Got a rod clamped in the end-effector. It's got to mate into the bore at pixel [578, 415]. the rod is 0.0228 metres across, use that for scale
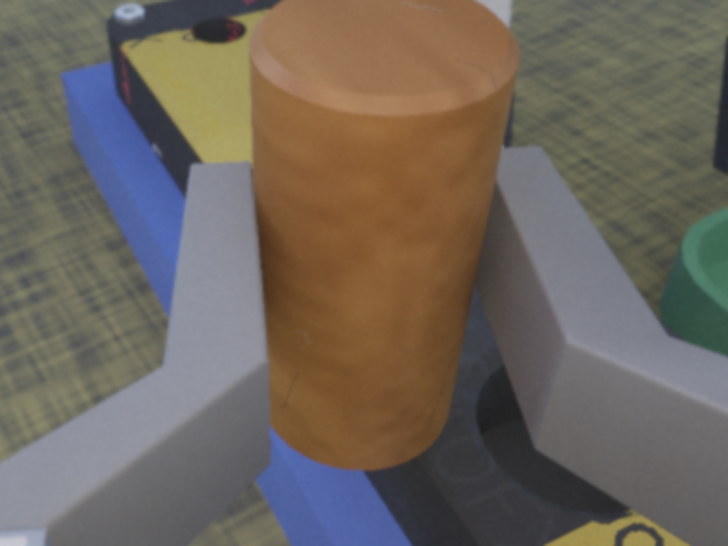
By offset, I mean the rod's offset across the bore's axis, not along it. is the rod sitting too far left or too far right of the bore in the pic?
too far left
